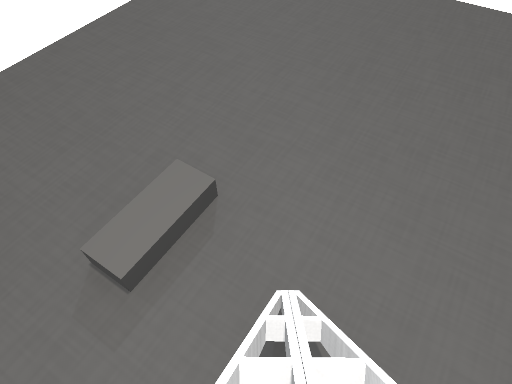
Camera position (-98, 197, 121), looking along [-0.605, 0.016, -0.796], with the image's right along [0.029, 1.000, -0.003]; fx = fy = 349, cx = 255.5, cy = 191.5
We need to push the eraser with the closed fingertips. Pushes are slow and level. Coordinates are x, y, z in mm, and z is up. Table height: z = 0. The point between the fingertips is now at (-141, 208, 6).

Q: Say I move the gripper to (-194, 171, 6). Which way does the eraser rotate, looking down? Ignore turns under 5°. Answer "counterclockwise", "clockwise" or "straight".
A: counterclockwise

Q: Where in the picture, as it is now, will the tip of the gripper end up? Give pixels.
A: (191, 176)

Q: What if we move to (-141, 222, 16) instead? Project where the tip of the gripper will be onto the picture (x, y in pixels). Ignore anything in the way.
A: (332, 282)
